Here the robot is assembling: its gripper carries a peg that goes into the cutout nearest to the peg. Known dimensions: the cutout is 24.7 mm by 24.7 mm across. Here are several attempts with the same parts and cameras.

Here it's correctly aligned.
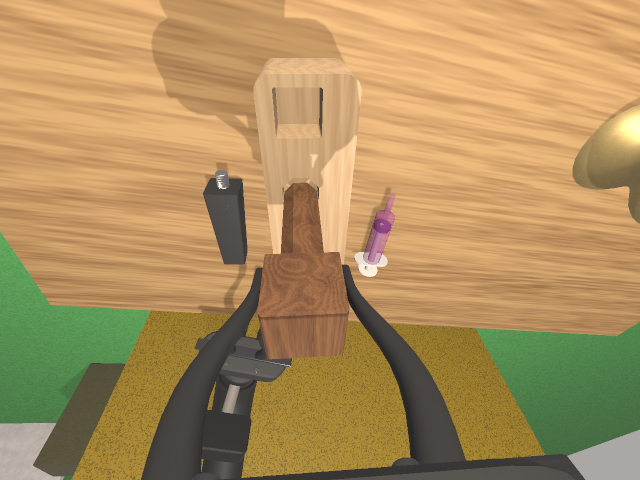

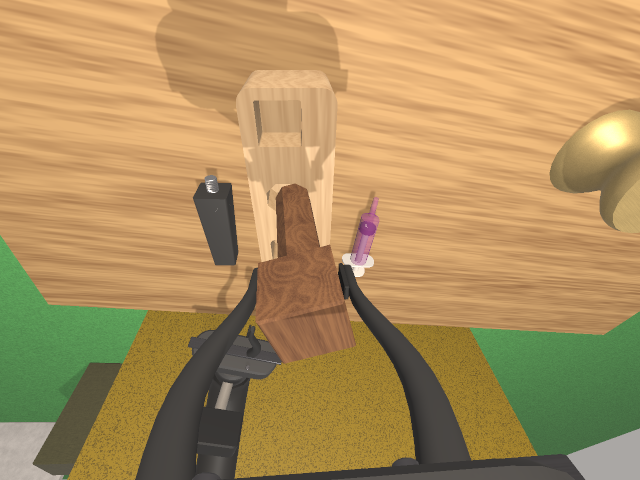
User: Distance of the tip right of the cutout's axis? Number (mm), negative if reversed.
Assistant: 6
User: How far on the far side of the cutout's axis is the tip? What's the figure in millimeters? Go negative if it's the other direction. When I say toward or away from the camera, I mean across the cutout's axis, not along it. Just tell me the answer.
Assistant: -7
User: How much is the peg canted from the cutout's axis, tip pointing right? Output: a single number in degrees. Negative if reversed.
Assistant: -4
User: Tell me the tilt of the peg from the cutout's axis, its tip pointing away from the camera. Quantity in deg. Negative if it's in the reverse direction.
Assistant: 1
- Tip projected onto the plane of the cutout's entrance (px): (293, 190)
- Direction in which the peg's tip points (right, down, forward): [-0.13, -0.63, 0.77]

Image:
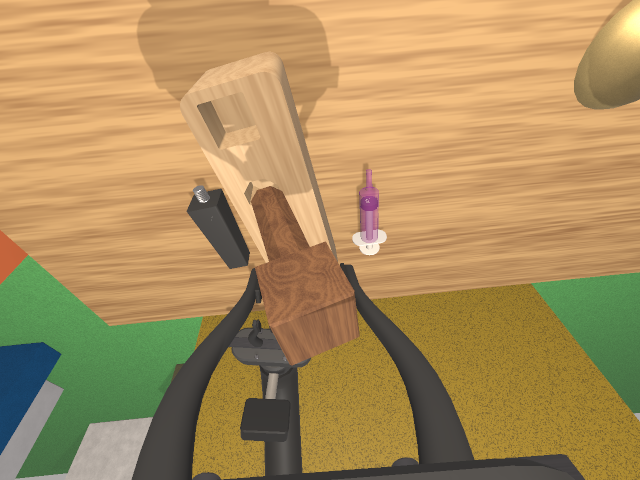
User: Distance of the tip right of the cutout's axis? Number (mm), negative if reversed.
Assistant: 4
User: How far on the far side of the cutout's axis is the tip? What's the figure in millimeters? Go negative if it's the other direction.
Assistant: -4
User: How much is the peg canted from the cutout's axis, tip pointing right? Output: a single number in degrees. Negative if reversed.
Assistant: -14
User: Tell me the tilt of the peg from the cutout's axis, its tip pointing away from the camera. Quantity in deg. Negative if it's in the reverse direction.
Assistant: 7
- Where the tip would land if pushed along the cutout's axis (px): (269, 191)
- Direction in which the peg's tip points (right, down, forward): [-0.33, -0.60, 0.73]

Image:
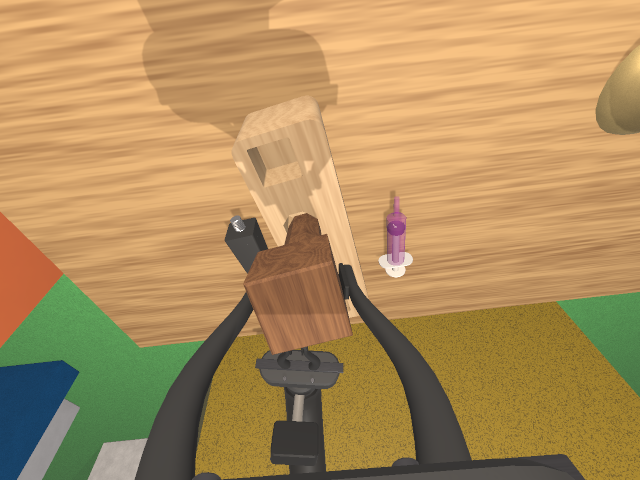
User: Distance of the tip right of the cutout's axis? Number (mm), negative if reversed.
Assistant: 3
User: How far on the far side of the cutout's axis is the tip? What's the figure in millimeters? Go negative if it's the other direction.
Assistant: -3
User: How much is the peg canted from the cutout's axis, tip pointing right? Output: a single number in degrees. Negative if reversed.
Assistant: 2
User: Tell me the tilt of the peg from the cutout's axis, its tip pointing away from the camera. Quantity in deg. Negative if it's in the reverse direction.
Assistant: 21
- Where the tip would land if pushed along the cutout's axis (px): (304, 222)
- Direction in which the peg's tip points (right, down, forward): [-0.03, -0.33, 0.94]
